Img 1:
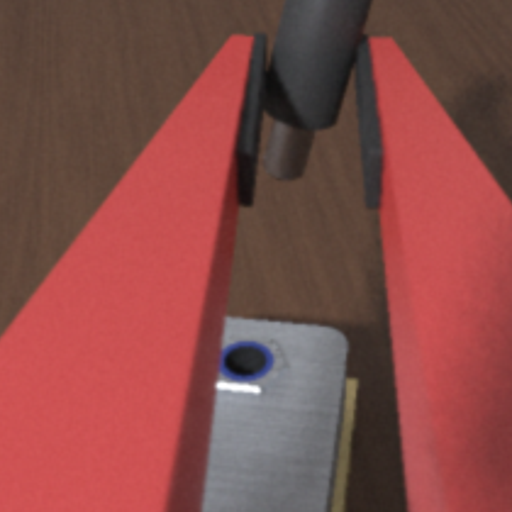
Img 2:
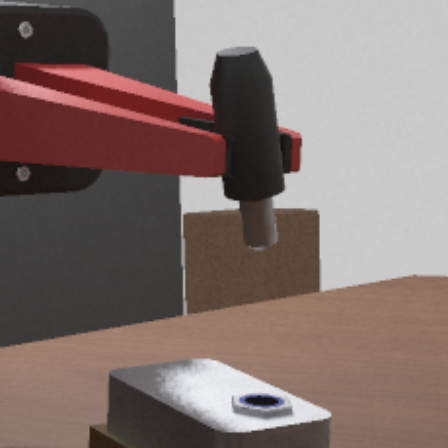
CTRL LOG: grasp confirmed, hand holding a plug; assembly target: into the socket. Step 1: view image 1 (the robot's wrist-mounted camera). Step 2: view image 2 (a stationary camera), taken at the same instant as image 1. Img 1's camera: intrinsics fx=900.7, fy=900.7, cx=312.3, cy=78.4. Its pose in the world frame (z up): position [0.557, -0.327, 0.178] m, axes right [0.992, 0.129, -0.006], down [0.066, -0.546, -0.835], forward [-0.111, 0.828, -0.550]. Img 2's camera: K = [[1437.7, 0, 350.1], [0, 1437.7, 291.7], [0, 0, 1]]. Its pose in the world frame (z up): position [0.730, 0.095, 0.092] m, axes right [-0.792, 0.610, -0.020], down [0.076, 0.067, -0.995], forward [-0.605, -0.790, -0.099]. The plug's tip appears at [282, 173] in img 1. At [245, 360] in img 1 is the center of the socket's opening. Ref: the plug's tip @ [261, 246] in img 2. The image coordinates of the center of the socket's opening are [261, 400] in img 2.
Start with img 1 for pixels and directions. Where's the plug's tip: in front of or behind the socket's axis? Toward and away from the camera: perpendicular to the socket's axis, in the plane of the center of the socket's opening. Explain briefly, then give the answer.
Img 1: leading end at [282, 173], socket at [245, 360]
Img 2: leading end at [261, 246], socket at [261, 400]
Let g be the gap along the axis, d the offset away from img 1's camera, and s the offset to the right in img 1
s ≈ 7.8 mm
In img 1 it looks 33.8 mm out along the axis: 0.73 g + 0.68 d - 0.02 s = 33.8
In img 2 it looks 37.6 mm out along the axis: 0.96 g - 0.2 d - 0.2 s = 37.6
Solving: g = 41.8 mm, d = 5.0 mm
So: behind
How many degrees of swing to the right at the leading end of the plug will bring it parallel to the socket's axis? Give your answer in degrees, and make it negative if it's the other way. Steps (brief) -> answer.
Leading end at [282, 173]
30 mm back along its center line: [320, 31]
If it were straight, that would be at [281, 26]
The difference has a component of 38.5 px to the right
At about 5.67 px/mm, that's 38.5 / 5.67 = 6.8 mm
Its tail end leans asin(6.8 / 30) = 13° that way, so its leading end points to the left
So: 13
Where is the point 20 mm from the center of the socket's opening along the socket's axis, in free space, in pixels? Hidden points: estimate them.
[243, 282]
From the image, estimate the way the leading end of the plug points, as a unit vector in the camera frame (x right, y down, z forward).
[-0.24, 0.88, 0.42]
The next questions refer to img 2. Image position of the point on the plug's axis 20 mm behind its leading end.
[251, 167]
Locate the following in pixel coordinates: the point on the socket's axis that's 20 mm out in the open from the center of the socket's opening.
[265, 325]
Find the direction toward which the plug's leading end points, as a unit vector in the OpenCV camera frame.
[0.10, 0.93, 0.36]
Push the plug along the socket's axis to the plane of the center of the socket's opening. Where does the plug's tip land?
[252, 410]
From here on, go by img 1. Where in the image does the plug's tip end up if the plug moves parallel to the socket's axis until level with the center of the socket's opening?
[282, 343]
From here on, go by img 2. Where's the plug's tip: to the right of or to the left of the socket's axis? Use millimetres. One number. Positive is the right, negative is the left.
-2.1
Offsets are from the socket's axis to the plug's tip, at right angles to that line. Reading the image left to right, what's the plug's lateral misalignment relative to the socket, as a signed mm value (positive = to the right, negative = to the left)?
-2.1 mm
